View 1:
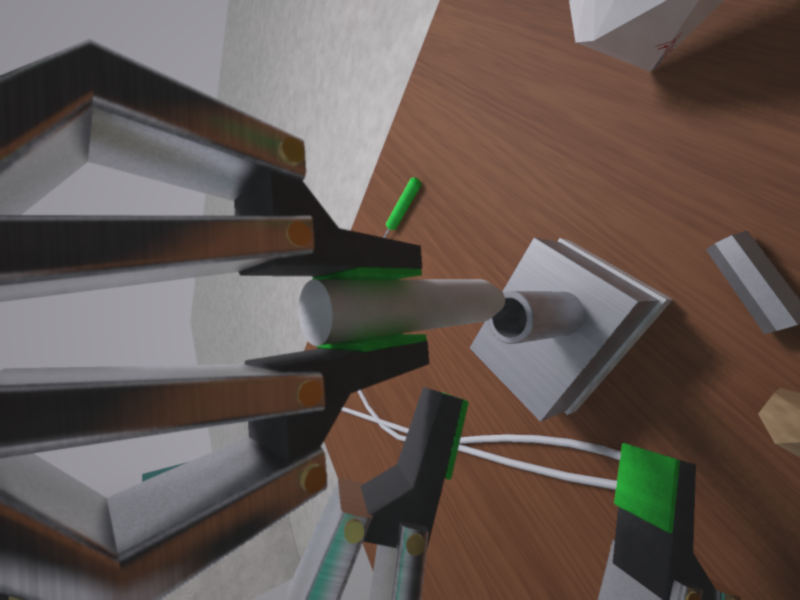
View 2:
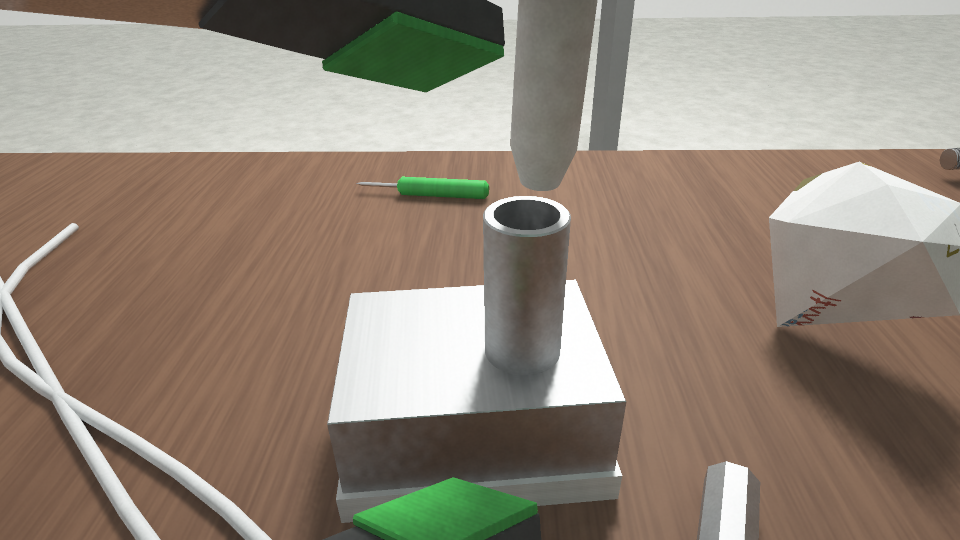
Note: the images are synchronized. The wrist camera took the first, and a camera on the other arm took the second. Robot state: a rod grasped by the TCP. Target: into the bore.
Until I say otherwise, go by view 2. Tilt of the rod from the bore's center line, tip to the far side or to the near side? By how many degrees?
Far side, 4.7°

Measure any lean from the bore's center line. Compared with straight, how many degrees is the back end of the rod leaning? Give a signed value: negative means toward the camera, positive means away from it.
-4.7°

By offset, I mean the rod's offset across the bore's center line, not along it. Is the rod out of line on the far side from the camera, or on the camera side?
On the far side from the camera, 6.7 mm.

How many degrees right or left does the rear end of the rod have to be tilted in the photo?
2.7° left.

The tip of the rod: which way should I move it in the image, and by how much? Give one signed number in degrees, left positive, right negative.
-2.7°
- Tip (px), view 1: (493, 299)
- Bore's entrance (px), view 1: (508, 317)
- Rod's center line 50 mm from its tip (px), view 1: (393, 307)
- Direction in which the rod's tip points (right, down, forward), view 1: [0.73, -0.04, 0.69]
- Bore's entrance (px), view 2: (526, 214)
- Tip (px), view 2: (540, 181)
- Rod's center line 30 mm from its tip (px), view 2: (553, 46)
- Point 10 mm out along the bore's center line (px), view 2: (528, 172)
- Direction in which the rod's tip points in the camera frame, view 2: [-0.02, 0.79, 0.61]
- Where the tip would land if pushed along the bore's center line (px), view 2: (539, 201)
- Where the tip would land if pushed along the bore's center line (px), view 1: (502, 299)

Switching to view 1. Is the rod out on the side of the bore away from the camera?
Yes
